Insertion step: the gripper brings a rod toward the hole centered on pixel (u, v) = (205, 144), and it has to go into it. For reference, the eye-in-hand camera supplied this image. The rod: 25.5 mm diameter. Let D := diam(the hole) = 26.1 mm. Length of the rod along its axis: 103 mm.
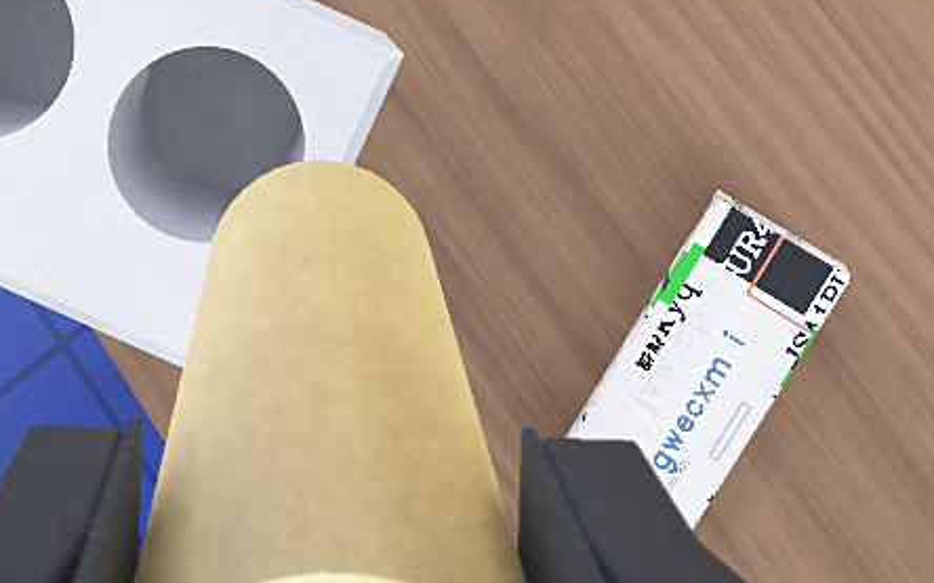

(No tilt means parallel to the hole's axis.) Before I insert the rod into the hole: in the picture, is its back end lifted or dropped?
Dropped
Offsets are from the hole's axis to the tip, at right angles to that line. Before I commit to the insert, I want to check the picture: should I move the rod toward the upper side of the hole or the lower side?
Move it toward the upper side in the picture.
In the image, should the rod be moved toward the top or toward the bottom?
Top
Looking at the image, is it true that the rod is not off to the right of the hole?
No
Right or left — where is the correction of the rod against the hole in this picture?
Left
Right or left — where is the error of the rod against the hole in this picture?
Right
